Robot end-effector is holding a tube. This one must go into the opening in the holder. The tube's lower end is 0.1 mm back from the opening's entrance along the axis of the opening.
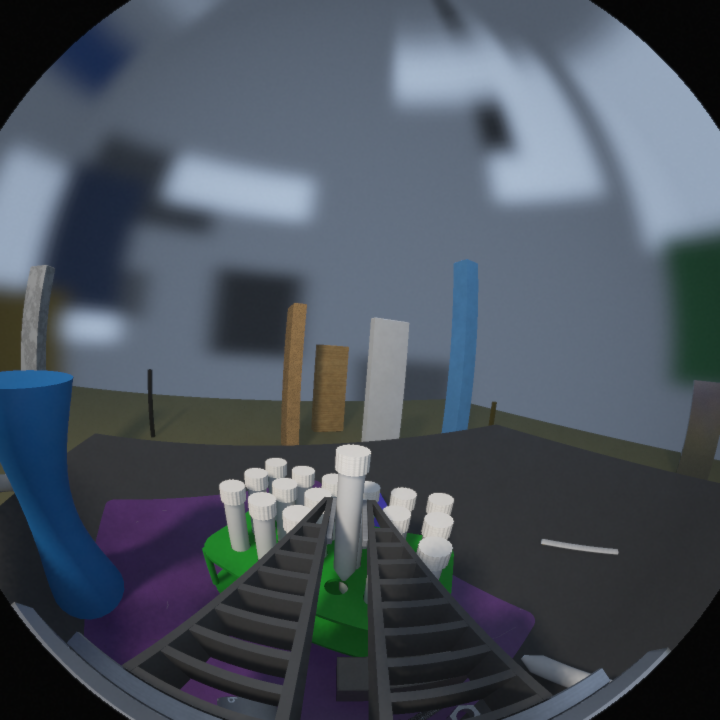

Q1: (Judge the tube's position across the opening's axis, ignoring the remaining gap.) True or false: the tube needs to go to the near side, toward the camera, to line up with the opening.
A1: True
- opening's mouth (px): (336, 586)
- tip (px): (343, 579)
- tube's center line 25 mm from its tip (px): (346, 549)
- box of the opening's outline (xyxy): [324, 578, 348, 595]
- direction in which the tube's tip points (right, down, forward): [-0.08, 1.00, 0.03]
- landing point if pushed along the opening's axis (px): (343, 579)
